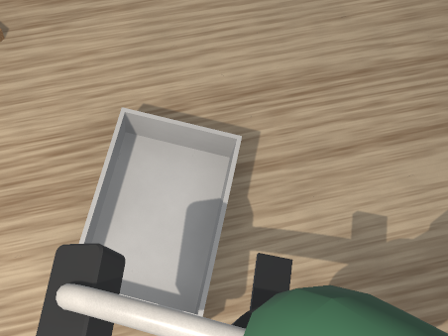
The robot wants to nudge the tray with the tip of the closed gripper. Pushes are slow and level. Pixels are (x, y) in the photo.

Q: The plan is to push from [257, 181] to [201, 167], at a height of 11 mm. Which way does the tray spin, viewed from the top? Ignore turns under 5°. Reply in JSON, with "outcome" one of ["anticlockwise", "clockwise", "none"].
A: {"outcome": "anticlockwise"}

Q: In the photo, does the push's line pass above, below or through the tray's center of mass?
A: Above it

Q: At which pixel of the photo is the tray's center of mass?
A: [157, 216]

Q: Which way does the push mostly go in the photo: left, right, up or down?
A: left
